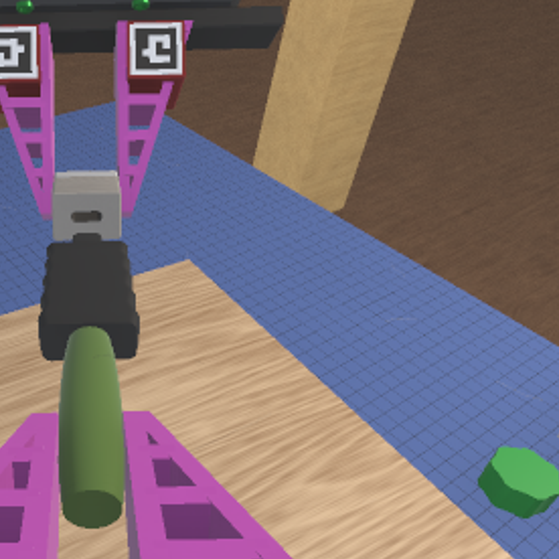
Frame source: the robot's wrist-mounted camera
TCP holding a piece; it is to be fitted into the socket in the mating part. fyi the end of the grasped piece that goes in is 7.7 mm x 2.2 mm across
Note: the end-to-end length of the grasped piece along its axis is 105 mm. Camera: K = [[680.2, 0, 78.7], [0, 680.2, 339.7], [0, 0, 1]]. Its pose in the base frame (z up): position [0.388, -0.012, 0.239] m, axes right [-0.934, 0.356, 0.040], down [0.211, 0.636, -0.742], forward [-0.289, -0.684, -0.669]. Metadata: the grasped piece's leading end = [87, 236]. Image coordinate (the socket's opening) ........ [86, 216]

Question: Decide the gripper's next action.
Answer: It's lined up and straight, so slide it straight in.
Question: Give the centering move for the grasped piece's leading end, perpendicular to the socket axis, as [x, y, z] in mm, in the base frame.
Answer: [0.0, 0.0, 0.0]
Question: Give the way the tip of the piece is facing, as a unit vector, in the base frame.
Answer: [-0.36, -0.90, -0.23]
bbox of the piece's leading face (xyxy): [75, 232, 98, 239]
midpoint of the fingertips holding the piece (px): [91, 439]
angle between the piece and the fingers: 0°
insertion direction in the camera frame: [0.00, -0.48, 0.88]
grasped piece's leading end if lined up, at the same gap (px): [87, 236]
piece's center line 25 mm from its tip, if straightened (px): [87, 272]
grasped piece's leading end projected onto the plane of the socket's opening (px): [86, 216]
